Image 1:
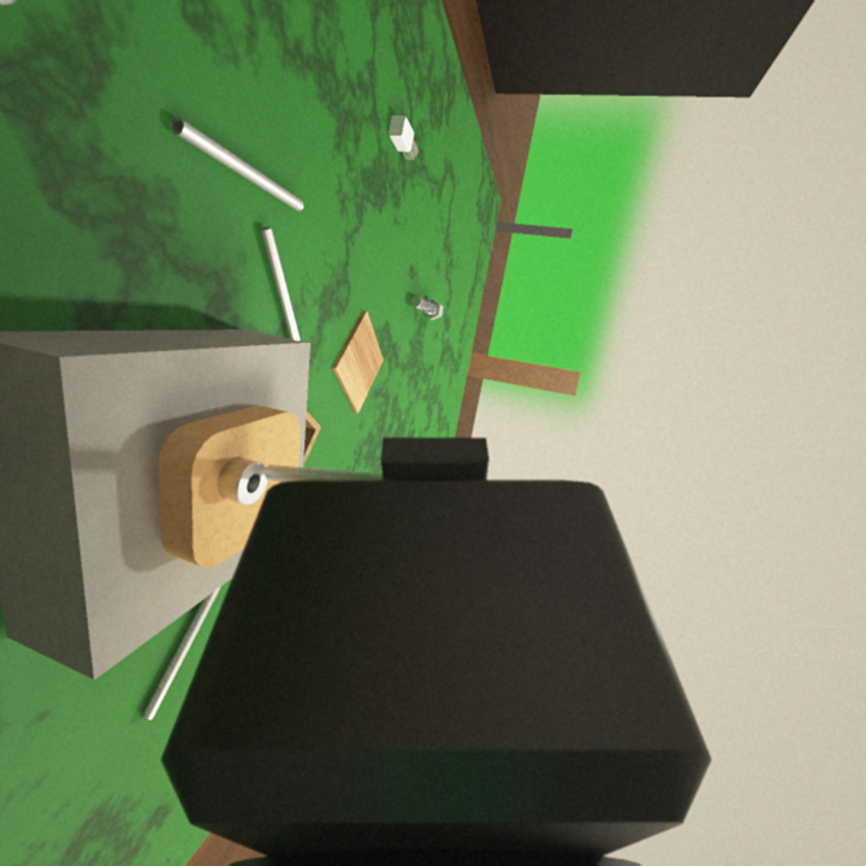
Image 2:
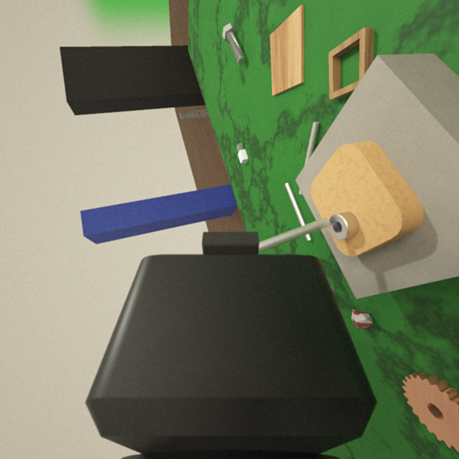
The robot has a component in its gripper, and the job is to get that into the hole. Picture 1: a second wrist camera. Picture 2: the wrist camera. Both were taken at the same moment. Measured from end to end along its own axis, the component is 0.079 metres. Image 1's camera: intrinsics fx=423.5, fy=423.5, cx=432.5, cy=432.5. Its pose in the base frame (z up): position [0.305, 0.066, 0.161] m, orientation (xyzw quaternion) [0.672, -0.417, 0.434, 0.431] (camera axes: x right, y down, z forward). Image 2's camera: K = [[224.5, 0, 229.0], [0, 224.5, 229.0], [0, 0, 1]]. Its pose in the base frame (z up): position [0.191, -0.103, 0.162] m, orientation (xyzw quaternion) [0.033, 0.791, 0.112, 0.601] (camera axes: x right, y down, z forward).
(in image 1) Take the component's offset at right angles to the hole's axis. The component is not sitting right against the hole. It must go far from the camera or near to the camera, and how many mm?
Near to the camera, by 4 mm.

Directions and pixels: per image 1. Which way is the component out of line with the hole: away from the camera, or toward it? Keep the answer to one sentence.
It is out of line away from the camera.

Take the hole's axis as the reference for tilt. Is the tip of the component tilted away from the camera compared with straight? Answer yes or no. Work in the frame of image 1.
yes

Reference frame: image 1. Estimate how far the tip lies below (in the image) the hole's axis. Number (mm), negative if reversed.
-6

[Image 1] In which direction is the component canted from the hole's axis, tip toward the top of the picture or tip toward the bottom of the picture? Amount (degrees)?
Down, 8 degrees

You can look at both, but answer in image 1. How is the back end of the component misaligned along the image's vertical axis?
Tilted up

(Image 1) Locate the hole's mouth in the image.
x=253, y=483

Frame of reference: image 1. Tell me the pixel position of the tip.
x=270, y=472

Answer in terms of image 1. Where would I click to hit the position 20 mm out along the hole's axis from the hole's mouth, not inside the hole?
x=300, y=497

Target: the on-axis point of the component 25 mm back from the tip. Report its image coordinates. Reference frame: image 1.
x=326, y=477

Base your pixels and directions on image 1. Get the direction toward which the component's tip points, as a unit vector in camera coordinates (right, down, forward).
[-0.94, -0.04, 0.35]

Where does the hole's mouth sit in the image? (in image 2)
x=337, y=227

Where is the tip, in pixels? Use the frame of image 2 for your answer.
x=327, y=221

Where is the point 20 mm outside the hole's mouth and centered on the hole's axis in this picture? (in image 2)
x=309, y=234

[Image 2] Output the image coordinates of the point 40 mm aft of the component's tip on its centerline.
x=269, y=243

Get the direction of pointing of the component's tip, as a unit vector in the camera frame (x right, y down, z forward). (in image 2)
[0.94, -0.34, 0.09]

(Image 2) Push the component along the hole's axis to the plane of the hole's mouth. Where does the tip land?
x=330, y=221

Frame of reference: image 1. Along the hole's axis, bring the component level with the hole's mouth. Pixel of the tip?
x=264, y=470
